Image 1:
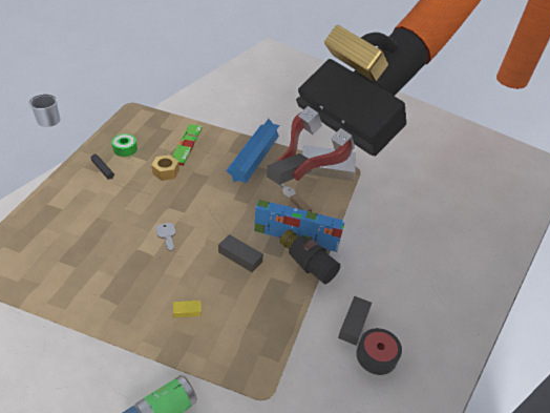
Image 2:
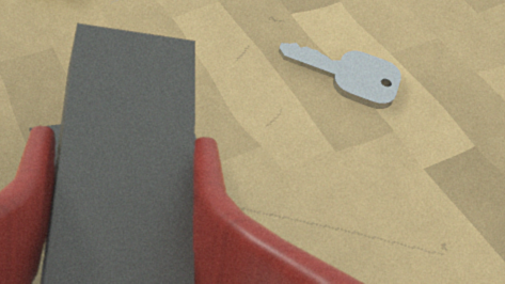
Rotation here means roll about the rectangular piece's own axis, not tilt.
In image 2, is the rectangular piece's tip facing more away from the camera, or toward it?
away

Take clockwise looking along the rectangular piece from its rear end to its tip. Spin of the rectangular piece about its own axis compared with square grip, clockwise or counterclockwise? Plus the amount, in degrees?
7.5° clockwise

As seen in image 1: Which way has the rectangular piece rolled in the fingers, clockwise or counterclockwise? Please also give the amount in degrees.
7.5° counterclockwise

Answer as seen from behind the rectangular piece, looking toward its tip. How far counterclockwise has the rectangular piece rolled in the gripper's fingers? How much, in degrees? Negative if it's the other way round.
-7.5
